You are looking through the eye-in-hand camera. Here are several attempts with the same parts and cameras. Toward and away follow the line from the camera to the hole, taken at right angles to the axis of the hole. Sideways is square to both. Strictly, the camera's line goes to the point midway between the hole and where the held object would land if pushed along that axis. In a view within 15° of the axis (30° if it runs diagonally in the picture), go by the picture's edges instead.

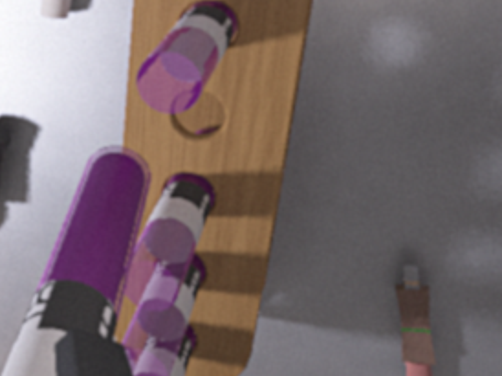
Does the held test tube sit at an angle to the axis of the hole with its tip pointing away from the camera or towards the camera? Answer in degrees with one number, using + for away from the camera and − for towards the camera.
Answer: -2
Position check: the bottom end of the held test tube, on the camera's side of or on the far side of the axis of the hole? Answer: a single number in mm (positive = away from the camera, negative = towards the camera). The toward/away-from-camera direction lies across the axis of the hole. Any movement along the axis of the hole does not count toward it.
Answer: -4.9
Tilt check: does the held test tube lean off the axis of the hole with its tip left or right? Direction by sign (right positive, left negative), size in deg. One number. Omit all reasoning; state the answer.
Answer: -9
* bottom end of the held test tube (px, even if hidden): [118, 171]
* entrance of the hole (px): [198, 115]

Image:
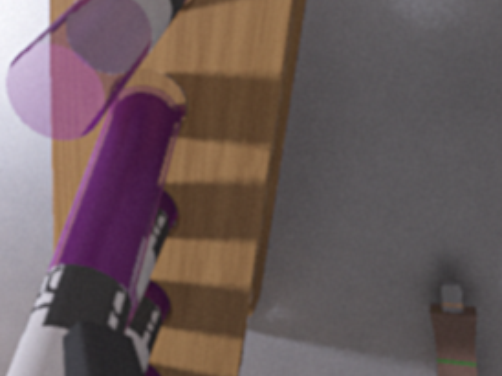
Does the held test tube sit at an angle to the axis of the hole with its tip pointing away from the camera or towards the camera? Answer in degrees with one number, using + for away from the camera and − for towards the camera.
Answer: -11
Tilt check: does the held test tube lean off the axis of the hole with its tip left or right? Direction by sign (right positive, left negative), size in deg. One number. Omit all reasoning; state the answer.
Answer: -9
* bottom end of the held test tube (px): [146, 109]
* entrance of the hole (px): [147, 105]

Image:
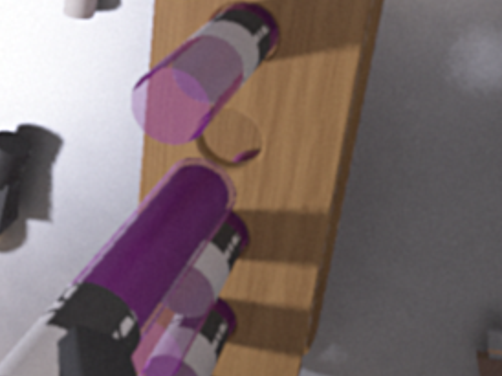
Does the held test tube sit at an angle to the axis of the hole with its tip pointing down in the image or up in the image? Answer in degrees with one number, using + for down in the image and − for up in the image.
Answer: -5
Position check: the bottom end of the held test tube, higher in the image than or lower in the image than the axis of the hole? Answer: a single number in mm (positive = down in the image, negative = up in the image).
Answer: -2.4
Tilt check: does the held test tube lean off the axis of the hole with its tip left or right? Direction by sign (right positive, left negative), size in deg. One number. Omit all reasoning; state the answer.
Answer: 3
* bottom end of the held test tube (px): [203, 185]
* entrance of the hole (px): [229, 140]

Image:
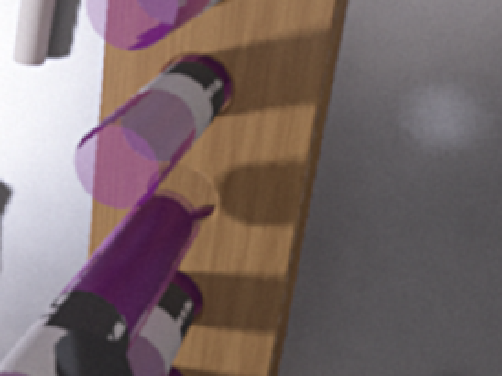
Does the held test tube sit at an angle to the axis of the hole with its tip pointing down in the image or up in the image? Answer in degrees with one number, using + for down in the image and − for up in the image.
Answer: 0
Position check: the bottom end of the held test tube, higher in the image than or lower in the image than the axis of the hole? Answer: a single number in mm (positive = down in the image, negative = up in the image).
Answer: 0.0
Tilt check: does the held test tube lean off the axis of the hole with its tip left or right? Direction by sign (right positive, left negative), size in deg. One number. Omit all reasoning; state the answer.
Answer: 0
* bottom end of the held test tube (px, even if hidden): [167, 218]
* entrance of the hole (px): [181, 198]

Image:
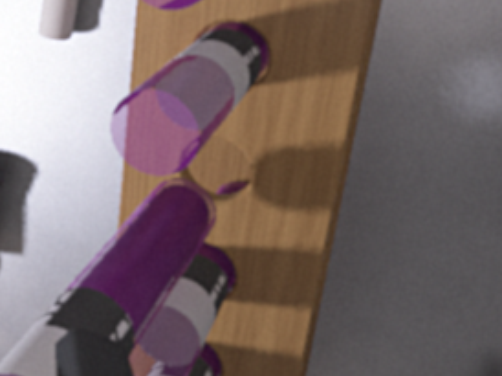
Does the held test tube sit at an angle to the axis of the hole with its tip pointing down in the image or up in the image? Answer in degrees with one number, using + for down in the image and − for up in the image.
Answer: -2
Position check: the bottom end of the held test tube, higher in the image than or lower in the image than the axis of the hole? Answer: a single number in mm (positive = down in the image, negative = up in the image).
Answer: 3.5
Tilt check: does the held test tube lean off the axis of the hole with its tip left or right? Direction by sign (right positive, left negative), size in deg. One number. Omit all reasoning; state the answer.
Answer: 2
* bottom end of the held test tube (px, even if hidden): [184, 206]
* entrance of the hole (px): [215, 170]

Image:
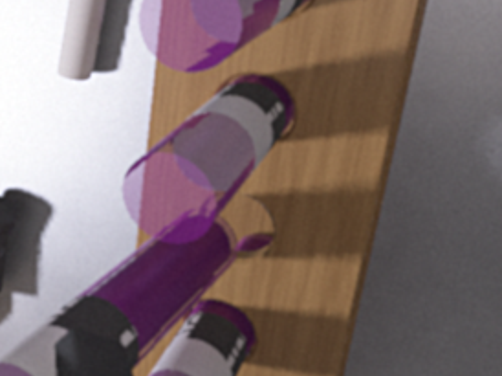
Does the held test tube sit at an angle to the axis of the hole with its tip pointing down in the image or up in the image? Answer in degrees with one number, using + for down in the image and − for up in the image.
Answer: 2
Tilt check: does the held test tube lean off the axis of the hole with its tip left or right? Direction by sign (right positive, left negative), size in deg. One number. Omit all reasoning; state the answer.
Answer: 5
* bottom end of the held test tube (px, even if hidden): [206, 239]
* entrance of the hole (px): [235, 227]

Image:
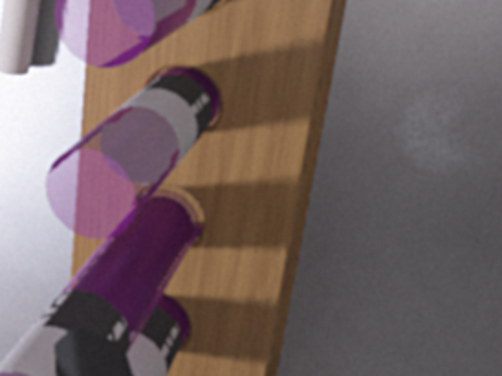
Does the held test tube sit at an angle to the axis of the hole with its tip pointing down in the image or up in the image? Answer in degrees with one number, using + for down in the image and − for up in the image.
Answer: 0
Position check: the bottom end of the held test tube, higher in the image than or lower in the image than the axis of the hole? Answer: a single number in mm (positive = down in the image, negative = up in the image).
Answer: 0.0
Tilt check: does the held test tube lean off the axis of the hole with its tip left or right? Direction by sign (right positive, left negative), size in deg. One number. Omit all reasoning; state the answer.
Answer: 0
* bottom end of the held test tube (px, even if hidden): [167, 218]
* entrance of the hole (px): [167, 218]

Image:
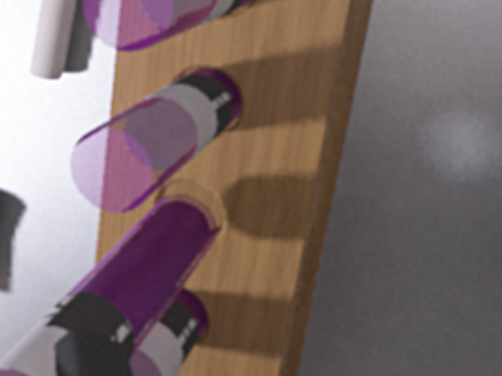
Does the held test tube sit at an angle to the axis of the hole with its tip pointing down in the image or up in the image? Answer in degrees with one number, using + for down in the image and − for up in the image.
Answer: -2
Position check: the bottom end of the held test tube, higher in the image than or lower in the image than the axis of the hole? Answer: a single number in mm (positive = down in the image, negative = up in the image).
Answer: -1.7
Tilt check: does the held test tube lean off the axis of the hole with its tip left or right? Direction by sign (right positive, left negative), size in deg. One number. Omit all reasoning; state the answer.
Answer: 0
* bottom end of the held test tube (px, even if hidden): [184, 223]
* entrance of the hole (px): [188, 214]
